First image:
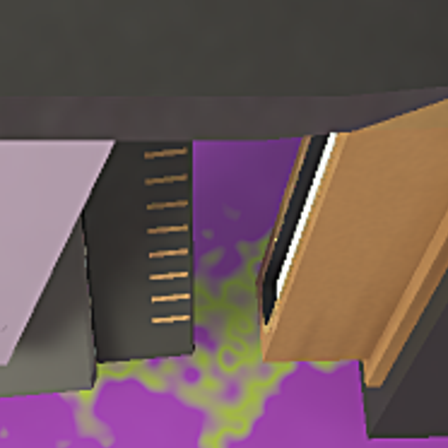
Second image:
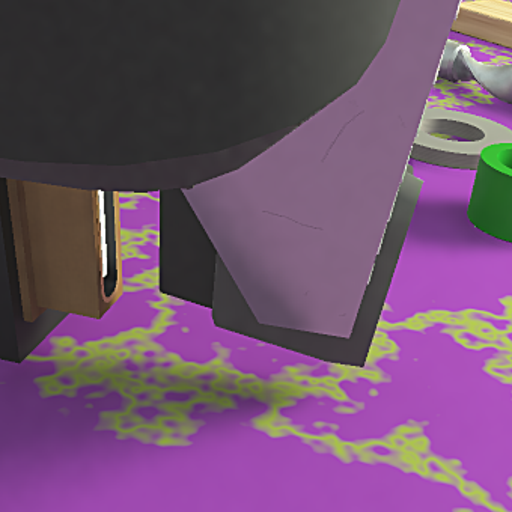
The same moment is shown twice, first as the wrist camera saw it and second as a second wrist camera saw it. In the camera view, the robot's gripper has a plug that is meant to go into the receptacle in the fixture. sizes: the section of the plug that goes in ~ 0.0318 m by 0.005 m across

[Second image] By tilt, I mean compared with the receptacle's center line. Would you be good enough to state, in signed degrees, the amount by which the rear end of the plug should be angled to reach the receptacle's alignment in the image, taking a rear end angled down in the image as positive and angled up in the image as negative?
-6.0°
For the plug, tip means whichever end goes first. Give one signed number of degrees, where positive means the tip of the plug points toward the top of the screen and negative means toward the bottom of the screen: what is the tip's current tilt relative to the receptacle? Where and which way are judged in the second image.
6.0
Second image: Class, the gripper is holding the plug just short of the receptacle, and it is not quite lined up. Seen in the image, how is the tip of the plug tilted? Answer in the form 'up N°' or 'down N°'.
up 6.0°
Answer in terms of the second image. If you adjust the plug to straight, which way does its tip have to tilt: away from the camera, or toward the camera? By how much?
Away from the camera, 3.5 degrees
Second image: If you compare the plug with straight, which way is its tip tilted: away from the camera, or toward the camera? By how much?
Toward the camera, 3.5 degrees
